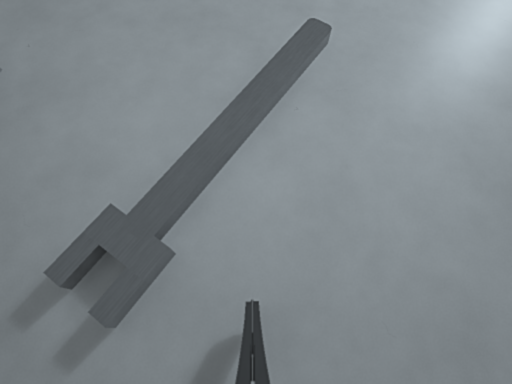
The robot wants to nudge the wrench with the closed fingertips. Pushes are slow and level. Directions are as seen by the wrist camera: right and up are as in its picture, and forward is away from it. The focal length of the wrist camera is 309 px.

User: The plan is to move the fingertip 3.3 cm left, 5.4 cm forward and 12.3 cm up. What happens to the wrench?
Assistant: It slides along with almost no turn.
